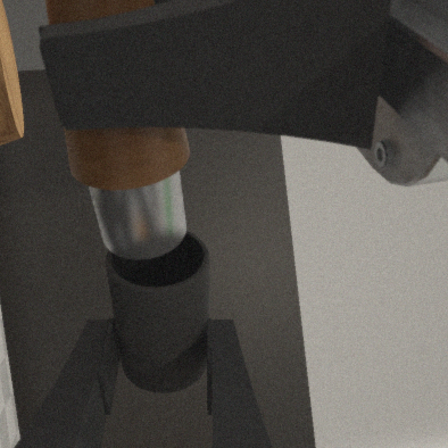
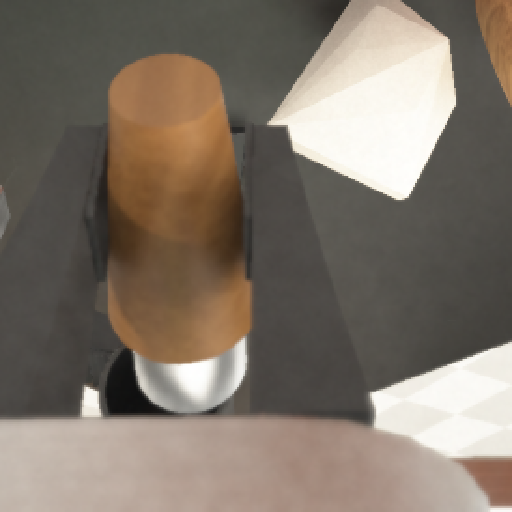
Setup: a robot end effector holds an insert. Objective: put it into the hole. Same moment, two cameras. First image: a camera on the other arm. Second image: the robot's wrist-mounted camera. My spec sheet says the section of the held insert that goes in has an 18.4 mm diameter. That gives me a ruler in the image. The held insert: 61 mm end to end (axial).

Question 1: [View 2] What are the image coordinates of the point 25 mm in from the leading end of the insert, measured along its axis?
(182,272)
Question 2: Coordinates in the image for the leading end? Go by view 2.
(191,364)
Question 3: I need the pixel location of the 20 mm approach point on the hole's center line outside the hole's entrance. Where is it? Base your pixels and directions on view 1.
(151,174)
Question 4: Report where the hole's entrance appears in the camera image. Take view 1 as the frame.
(157,255)
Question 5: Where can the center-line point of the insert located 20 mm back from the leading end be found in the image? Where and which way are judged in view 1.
(129,152)
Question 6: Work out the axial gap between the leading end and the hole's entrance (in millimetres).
2.7
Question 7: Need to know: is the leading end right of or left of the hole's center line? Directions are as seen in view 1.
left
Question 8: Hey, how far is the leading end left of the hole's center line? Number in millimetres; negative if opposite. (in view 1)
2.3
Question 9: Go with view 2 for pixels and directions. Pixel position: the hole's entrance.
(165,384)
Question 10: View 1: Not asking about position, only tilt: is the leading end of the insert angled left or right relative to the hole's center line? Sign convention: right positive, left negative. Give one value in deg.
4.7
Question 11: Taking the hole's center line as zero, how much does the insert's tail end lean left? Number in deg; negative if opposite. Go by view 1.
4.7
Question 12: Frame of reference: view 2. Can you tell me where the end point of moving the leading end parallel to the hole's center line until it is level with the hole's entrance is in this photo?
(192,372)
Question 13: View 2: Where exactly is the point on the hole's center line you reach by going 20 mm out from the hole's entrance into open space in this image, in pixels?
(153,323)
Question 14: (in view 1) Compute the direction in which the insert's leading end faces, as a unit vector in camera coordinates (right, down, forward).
[0.07, 0.75, 0.66]
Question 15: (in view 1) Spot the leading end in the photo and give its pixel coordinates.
(145,234)
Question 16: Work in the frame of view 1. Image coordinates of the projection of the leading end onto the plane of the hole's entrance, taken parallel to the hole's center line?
(146,243)
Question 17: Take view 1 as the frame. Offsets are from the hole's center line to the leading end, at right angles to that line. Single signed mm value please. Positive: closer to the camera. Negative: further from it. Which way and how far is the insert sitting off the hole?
-4.4
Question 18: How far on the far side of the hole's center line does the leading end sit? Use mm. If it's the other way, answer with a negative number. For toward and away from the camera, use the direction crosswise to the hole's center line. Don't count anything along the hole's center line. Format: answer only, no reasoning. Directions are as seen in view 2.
1.1
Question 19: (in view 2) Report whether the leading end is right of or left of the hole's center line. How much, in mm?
4.9 mm right
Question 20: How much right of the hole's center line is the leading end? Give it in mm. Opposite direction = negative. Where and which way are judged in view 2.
4.9
